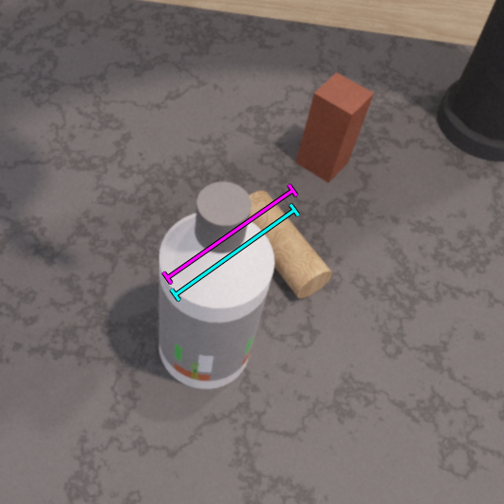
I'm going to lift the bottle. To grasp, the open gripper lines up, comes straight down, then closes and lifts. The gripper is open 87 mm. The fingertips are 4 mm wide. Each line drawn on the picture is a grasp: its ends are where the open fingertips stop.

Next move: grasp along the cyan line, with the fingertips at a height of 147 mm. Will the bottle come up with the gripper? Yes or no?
No
